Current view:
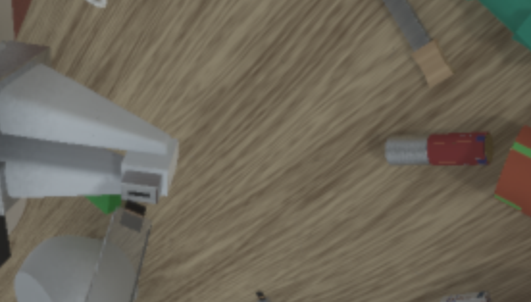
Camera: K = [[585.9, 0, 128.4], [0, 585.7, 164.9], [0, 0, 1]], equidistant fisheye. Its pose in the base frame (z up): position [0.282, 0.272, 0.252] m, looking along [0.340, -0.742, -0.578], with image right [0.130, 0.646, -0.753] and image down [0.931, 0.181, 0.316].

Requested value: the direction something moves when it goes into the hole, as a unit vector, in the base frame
[-0.18, -0.56, -0.81]

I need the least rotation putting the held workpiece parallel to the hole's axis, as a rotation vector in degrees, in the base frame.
[1, -5, 3]

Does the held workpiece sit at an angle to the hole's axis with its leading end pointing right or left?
Left

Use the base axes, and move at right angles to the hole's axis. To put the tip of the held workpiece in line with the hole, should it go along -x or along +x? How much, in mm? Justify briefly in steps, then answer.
Move right ≈ -0.3 mm, along [0.44, 0.69, -0.57]
Move farther from the camera ≈ 1.2 mm, along [0.88, -0.46, 0.12]
x: -0.3 × 0.44 + 1.2 × 0.88 = 0.9 mm
=> 0.9 mm +x

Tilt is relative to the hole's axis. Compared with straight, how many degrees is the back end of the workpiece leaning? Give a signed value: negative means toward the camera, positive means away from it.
+5°

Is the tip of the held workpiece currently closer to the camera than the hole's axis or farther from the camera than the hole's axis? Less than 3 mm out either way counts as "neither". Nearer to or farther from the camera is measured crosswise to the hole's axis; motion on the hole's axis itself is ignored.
neither

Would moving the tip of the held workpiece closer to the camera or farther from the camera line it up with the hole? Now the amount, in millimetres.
1.2 mm farther
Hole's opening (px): (138, 194)
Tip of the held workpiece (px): (136, 203)
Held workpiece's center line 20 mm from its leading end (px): (120, 260)
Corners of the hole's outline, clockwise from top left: (128, 190), (149, 193), (149, 197), (128, 194)
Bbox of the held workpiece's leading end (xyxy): [126, 198, 147, 209]
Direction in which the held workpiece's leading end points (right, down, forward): [0.20, -0.61, 0.77]
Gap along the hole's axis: 5.7 mm
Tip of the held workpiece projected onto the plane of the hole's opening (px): (141, 191)
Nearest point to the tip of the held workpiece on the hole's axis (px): (134, 206)
